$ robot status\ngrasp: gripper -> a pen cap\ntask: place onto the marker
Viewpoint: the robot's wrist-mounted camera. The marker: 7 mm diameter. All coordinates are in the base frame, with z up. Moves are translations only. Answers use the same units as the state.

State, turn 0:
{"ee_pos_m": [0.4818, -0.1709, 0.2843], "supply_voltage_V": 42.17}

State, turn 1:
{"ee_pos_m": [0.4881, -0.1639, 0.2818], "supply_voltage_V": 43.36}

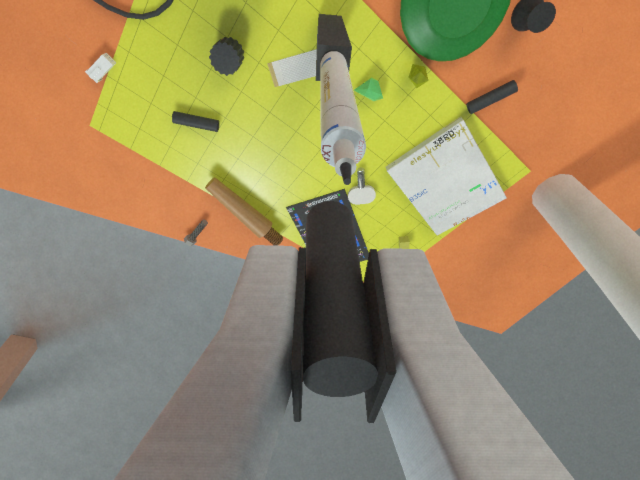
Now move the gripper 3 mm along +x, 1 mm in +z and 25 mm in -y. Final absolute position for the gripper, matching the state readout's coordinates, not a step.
[0.4911, -0.1889, 0.2828]
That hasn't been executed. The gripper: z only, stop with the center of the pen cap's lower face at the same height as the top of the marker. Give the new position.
[0.4881, -0.1639, 0.2663]
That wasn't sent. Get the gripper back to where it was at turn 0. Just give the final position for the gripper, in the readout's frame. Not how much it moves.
[0.4818, -0.1709, 0.2843]
